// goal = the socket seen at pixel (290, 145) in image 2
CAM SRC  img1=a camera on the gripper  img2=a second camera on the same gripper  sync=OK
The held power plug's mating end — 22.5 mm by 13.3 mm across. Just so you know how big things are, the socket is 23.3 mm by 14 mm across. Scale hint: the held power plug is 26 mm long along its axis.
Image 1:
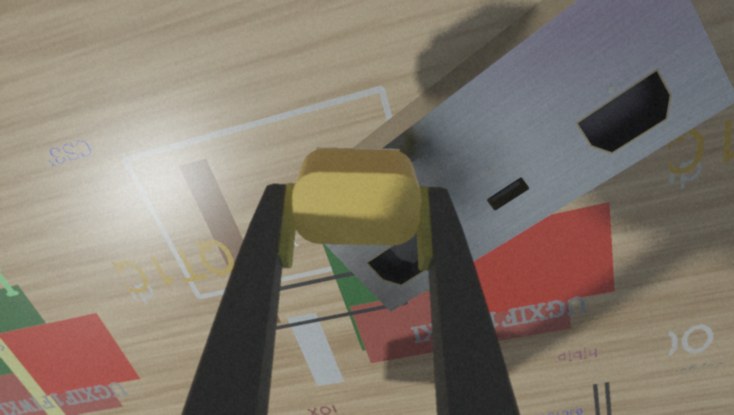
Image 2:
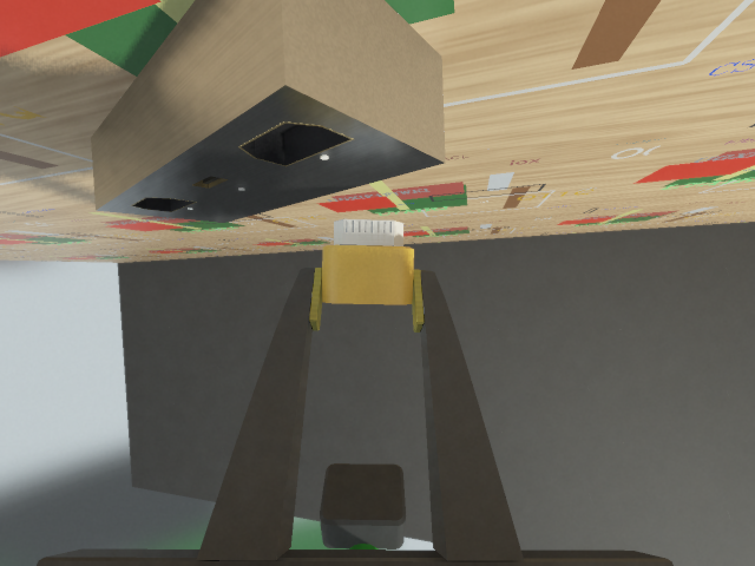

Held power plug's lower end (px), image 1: (357, 170)
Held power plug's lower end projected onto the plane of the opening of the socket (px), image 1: (360, 156)
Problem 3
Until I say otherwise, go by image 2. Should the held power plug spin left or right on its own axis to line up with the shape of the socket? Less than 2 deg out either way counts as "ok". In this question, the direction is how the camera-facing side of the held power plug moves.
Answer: Left
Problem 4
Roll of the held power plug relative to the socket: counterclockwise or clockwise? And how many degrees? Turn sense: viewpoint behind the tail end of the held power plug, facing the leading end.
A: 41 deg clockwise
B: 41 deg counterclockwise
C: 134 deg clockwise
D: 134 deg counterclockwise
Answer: A
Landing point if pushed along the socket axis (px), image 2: (367, 186)
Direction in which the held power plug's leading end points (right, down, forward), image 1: [-0.01, -0.43, 0.90]
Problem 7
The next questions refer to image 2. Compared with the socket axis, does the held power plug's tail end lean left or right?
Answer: Left
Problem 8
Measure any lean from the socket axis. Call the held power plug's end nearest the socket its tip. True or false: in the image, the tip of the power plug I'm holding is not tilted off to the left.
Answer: True
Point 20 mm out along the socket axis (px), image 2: (294, 237)
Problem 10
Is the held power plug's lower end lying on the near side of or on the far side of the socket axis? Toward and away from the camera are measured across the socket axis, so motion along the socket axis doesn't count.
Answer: Far side
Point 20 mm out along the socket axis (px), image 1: (409, 295)
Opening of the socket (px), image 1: (407, 259)
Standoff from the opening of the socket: 12 mm
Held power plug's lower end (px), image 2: (368, 222)
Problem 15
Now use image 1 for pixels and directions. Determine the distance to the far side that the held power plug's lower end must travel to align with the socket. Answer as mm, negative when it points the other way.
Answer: 36
